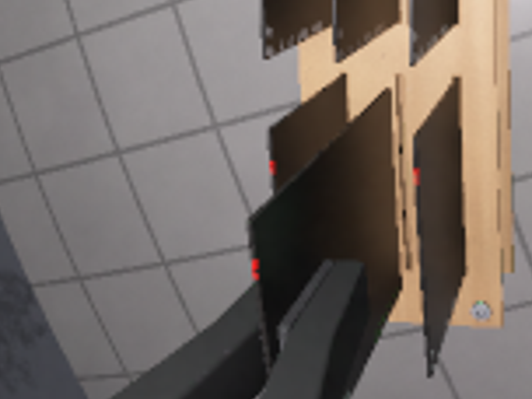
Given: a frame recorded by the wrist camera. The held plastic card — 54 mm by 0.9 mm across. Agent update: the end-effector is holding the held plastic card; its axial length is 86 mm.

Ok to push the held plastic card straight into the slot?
Yes. It's lined up and straight, so guide it straight in.

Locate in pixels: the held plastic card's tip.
(394, 192)

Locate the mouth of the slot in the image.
(403, 177)

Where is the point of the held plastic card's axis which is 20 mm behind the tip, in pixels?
(374, 222)

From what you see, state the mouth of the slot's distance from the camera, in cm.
21.6 cm

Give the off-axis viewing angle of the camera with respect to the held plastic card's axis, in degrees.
25

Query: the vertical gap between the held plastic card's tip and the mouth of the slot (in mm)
10.4

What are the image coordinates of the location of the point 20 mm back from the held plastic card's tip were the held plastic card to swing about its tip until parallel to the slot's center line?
(374, 222)

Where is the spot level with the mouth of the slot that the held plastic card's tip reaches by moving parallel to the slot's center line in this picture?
(403, 178)

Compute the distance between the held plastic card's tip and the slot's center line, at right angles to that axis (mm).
0.2
